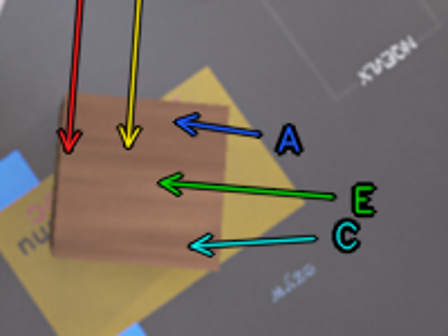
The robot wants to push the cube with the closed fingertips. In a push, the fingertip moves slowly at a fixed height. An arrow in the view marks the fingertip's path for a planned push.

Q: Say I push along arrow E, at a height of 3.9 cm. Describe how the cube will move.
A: It slides along with almost no turn.

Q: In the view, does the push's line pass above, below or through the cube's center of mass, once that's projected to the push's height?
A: Through it

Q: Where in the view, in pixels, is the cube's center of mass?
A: (130, 181)

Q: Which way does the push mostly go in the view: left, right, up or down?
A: left

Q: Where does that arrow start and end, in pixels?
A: From (332, 197) to (161, 182)
